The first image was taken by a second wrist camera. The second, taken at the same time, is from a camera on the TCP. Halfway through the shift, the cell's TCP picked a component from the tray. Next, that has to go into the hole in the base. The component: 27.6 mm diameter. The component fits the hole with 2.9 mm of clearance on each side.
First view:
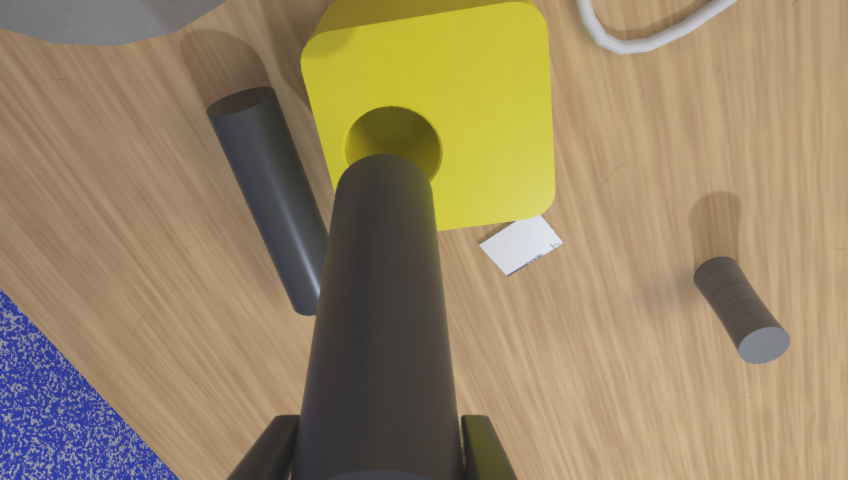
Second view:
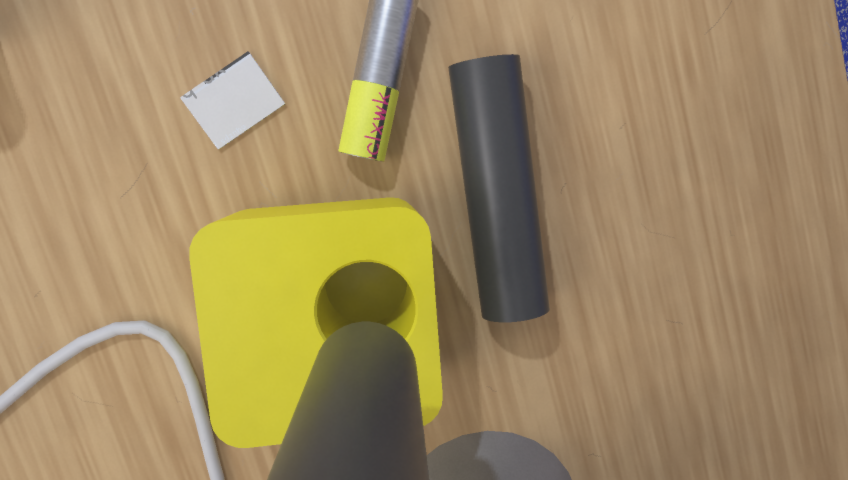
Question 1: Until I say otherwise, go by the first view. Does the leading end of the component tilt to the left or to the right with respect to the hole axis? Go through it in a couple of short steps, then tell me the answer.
Leading end at (384, 198)
50 mm back along its center line: (382, 312)
If it were straight, that would be at (371, 311)
The difference has a component of 11.0 px to the right
At about 4.65 px/mm, that's 11.0 / 4.65 = 2.4 mm
Its back end leans asin(2.4 / 50) = 3° that way, so its leading end points to the left
Answer: left

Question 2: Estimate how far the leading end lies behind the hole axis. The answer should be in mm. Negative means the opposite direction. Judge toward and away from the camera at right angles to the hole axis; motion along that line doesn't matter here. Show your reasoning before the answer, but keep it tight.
The first view: leading end at (384, 198), hole at (392, 152)
The second view: leading end at (365, 371), hole at (366, 310)
Let g be the gap along the axis, d the offset away from the first view's camera, and s the offset to the right in the first view
s ≈ -0.9 mm
In the first view it looks 12.9 mm out along the axis: 0.42 g + 0.91 d = 12.9
In the second view it looks 16.3 mm out along the axis: 0.24 g - 0.95 d - 0.2 s = 16.3
Solving: g = 43.6 mm, d = -6.0 mm
Answer: -6.0

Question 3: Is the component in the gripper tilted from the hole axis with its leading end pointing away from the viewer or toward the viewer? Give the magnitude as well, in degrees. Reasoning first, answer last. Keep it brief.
If it were straight, the component would be seen about 29° from end-on
It's seen about 29° from end-on
Its back end leans 29 - 29 = 0°
Answer: 0°
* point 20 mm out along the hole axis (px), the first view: (389, 179)
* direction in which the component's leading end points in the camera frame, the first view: [-0.05, -0.55, 0.84]
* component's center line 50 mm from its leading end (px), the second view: (353, 459)
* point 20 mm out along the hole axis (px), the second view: (366, 326)
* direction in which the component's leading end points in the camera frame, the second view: [-0.05, -0.12, 0.99]
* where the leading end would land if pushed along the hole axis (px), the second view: (365, 327)
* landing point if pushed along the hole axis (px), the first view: (391, 137)
